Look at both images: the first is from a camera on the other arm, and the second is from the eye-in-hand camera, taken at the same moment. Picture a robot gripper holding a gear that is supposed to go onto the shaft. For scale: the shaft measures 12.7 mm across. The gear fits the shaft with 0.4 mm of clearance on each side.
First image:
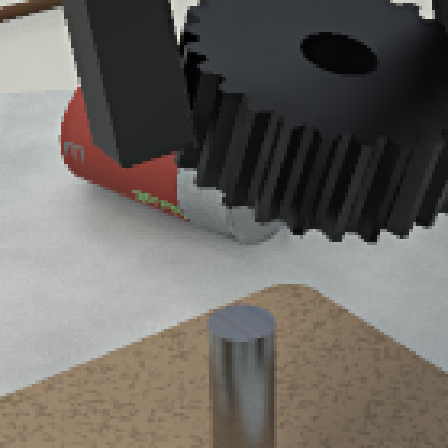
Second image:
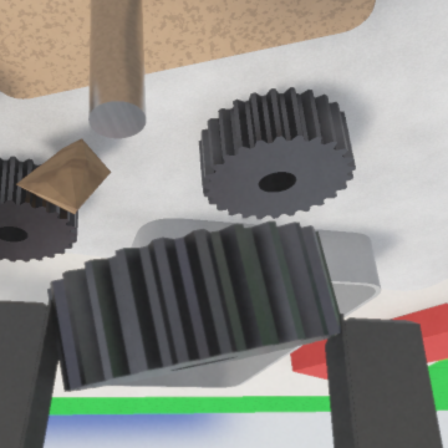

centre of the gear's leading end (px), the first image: (310, 147)
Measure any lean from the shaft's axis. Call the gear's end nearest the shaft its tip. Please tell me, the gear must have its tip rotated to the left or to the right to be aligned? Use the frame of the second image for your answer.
To the right.
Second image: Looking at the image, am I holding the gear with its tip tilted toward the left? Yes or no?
Yes
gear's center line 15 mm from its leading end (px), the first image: (332, 75)
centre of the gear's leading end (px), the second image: (182, 267)
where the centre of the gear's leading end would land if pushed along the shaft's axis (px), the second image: (174, 125)
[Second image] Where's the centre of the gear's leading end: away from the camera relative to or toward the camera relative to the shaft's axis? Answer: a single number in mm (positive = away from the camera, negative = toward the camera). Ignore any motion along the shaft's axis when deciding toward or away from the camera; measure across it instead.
2
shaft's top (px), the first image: (241, 322)
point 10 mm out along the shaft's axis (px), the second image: (117, 158)
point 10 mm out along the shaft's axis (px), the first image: (241, 277)
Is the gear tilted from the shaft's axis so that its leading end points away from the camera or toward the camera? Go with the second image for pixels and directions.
toward
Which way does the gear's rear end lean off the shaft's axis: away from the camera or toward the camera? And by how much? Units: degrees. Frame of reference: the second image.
away, 12.4°
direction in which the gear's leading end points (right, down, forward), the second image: [-0.20, -0.96, 0.20]
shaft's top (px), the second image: (117, 120)
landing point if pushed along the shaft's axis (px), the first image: (308, 313)
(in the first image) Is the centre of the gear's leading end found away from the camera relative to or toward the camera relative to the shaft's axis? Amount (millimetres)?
away, 3 mm
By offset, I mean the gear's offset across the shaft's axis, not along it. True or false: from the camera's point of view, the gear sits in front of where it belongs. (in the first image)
False
